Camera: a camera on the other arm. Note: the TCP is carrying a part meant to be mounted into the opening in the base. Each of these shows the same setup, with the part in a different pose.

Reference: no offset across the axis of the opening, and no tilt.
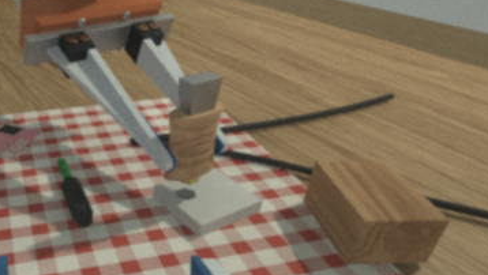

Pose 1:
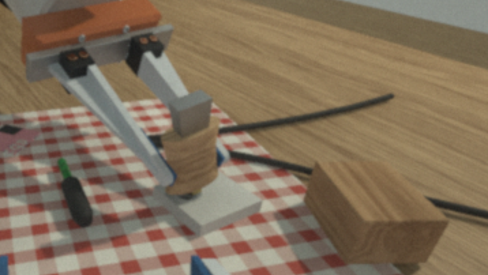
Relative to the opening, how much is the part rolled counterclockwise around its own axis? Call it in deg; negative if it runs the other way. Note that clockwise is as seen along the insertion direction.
-8

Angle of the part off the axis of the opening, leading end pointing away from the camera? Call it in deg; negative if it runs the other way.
9

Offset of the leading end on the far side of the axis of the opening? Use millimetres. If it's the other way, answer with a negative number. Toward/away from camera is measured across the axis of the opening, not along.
2.9

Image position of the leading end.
[192, 188]

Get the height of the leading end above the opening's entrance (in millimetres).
2.3

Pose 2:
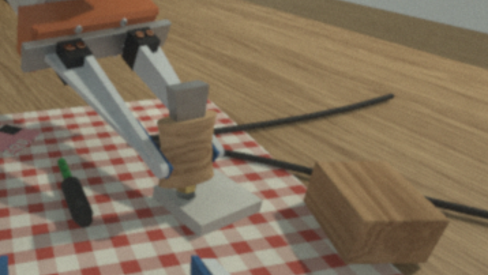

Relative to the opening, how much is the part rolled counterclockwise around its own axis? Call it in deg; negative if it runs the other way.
-12

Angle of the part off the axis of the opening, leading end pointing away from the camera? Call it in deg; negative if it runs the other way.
-5

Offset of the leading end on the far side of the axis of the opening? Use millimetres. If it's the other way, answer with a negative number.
-3.1

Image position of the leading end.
[186, 188]

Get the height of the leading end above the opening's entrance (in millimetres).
5.9

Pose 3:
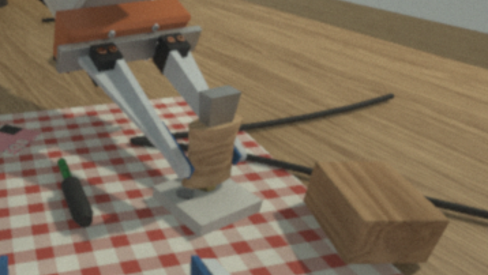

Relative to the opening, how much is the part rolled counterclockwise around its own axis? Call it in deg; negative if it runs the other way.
-5

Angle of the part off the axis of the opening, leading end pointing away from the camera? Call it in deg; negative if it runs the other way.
0

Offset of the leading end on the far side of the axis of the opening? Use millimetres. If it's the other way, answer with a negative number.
10.5

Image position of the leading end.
[205, 186]

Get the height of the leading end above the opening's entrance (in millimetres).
0.1

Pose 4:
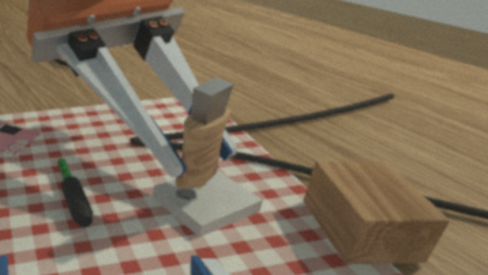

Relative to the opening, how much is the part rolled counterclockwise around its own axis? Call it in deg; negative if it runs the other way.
13

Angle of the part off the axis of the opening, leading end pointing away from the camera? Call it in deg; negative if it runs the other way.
4

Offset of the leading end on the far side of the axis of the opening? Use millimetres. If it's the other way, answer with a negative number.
1.6

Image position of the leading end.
[195, 182]

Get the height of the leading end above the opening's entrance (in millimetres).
7.7

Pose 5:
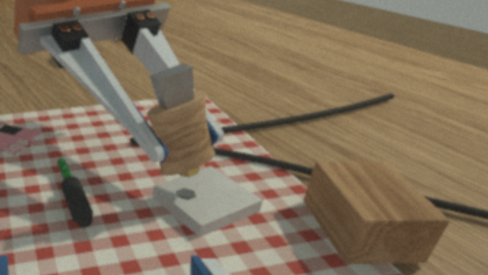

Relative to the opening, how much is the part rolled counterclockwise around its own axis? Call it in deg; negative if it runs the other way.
-11

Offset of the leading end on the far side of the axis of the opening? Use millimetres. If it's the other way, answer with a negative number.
2.6

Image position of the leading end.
[189, 171]

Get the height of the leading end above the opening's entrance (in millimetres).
14.1

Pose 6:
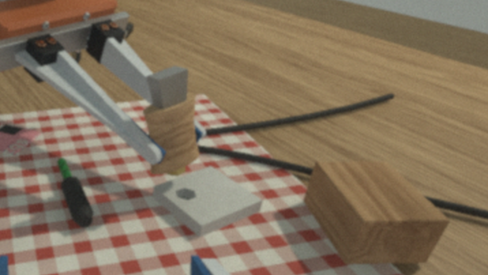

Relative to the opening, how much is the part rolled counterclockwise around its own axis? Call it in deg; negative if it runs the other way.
1

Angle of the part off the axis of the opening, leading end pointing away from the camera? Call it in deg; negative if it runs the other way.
-1

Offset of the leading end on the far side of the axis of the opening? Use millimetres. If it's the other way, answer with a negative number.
10.2

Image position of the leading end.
[175, 171]

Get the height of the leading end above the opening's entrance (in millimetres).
9.0
